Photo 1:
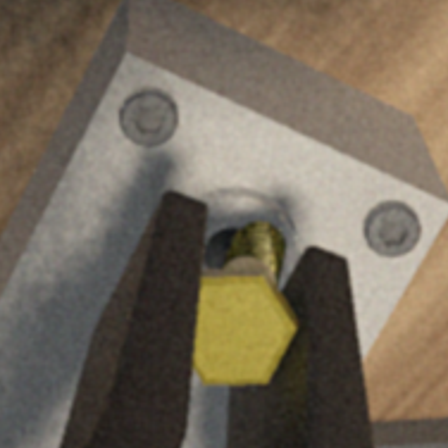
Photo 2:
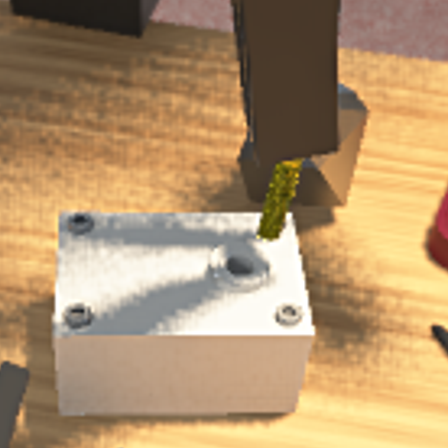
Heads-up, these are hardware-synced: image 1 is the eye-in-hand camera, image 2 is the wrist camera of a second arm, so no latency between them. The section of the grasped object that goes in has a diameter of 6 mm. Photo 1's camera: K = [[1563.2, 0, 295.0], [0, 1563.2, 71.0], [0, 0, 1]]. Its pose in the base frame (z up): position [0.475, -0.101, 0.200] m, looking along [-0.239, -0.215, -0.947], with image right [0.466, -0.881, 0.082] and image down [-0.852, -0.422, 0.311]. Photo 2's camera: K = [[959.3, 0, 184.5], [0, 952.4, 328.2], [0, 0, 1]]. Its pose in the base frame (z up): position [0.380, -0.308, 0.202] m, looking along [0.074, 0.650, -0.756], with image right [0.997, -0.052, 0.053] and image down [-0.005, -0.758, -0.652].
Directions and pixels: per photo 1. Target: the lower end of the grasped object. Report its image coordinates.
[259, 246]
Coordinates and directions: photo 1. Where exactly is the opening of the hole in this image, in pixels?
[233, 259]
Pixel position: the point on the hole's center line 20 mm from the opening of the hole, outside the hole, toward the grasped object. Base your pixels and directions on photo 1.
[242, 341]
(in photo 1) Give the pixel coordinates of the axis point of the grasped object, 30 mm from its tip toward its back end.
[239, 310]
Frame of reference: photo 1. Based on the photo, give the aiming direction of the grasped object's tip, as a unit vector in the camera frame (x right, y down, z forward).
[0.04, -0.08, 1.00]
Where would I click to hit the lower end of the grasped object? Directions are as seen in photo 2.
[268, 235]
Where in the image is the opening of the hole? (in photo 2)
[239, 262]
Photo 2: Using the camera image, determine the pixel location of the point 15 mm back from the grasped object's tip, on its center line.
[283, 180]
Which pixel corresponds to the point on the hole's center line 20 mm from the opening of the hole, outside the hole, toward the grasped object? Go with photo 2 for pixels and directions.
[248, 201]
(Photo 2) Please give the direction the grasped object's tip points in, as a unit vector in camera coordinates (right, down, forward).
[-0.19, 0.79, 0.58]
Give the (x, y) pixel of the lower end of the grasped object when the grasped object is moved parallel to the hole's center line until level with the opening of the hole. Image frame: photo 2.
[263, 261]
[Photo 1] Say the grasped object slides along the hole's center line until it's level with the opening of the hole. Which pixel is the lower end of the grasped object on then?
[254, 214]
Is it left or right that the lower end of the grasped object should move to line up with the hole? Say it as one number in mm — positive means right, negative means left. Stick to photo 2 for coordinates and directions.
-6
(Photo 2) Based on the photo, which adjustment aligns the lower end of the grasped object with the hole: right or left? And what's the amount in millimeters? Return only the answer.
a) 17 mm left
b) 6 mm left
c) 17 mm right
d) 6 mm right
b
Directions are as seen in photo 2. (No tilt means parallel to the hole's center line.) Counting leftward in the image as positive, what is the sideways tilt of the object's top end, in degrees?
-6°
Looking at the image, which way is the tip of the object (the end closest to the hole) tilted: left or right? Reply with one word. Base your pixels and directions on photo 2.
left
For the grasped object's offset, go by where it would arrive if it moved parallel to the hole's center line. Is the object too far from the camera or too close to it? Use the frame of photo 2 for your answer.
Too far from the camera, by 2 mm.
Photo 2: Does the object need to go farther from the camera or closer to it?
Closer to the camera, by 2 mm.
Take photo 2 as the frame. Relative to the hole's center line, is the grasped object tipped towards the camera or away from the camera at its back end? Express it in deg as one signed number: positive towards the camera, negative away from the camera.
-14
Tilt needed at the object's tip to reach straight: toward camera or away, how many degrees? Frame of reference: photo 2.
Away, 14°
